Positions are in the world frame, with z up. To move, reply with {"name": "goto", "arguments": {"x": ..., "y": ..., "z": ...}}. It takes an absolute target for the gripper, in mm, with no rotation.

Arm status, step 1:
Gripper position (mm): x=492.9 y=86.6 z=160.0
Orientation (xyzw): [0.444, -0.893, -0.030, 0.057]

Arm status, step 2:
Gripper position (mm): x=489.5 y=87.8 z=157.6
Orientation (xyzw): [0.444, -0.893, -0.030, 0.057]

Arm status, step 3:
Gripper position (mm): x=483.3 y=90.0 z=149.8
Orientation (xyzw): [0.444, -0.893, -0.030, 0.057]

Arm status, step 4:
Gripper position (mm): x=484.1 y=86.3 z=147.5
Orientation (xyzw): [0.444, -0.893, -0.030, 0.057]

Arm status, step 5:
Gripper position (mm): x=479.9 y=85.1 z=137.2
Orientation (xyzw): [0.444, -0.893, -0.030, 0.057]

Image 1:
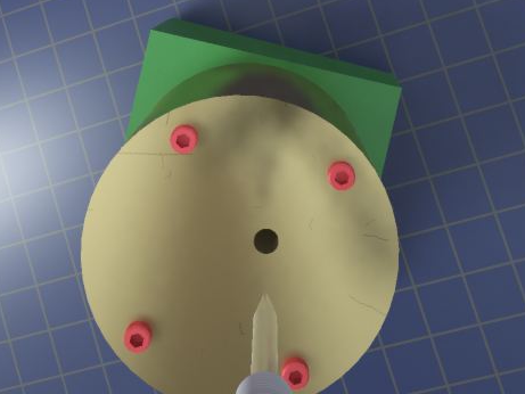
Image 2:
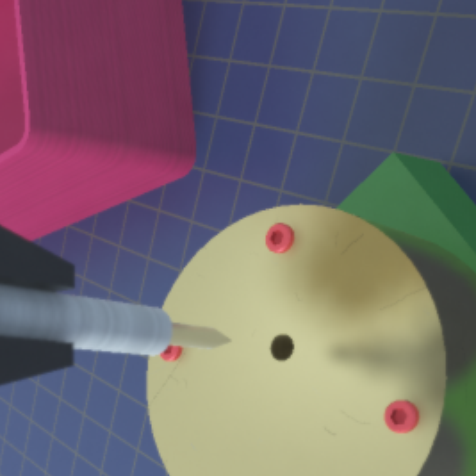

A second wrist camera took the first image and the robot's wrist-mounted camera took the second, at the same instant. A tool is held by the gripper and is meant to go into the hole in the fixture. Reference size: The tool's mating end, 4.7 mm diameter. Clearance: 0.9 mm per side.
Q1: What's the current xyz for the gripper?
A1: x=479.9 y=85.1 z=137.2
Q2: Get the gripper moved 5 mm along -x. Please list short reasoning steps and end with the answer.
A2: Now at x=479.9 y=85.1 z=137.2
Move by x=-5.0 y=0.0 z=0.0
x: 479.9 - 5.0 = 474.9
y: 85.1 + 0.0 = 85.1
z: 137.2 + 0.0 = 137.2
So: {"name": "goto", "arguments": {"x": 474.9, "y": 85.1, "z": 137.2}}
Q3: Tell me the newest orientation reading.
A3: [0.444, -0.893, -0.030, 0.057]
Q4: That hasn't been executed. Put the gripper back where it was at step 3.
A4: {"name": "goto", "arguments": {"x": 483.3, "y": 90.0, "z": 149.8}}
